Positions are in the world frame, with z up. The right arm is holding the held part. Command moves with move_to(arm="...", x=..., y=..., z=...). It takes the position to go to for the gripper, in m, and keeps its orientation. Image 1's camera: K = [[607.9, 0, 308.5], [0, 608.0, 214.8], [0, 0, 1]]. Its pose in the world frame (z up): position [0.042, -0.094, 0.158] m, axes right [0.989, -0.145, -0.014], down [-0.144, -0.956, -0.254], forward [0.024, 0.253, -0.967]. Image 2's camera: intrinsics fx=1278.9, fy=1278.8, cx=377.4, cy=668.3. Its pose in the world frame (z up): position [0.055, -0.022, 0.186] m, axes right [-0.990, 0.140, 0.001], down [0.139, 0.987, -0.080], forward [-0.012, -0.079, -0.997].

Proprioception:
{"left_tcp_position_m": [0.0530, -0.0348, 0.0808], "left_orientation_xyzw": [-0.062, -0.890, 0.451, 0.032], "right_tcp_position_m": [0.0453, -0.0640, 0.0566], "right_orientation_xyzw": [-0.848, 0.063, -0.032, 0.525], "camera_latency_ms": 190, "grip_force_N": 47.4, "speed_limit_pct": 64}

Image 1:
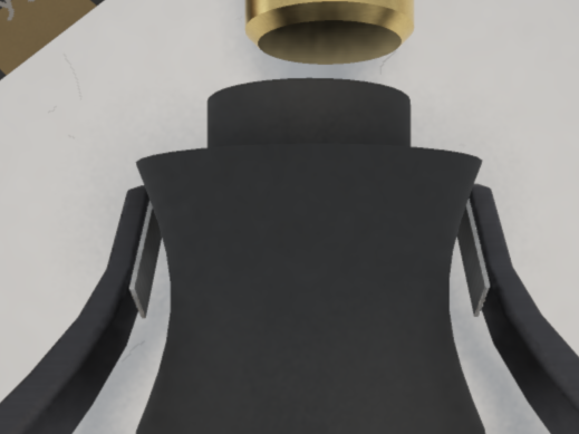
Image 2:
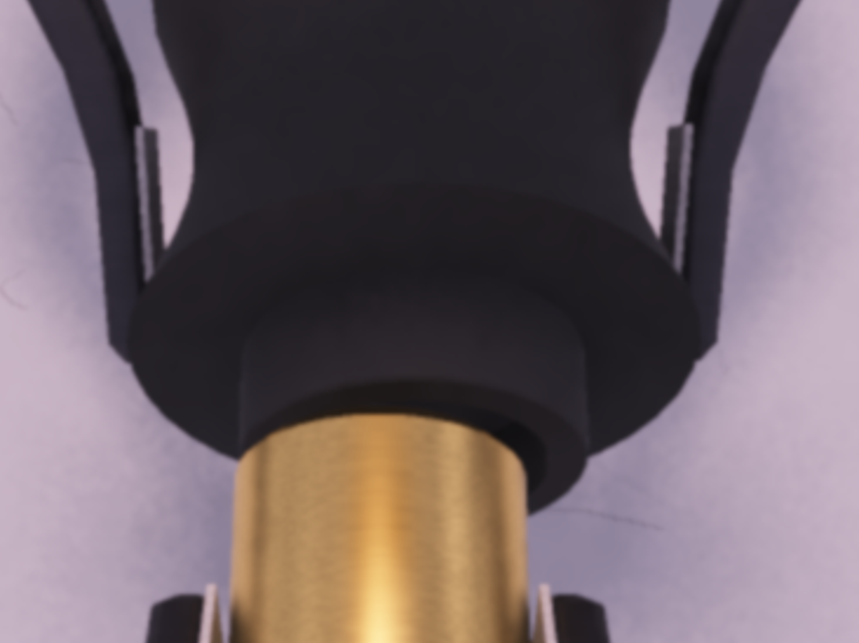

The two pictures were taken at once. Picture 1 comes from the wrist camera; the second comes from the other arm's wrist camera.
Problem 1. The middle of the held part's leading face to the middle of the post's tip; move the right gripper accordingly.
move_to(arm="right", x=0.0489, y=-0.0615, z=0.0697)

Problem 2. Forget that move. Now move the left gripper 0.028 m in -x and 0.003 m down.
move_to(arm="left", x=0.0250, y=-0.0348, z=0.0778)
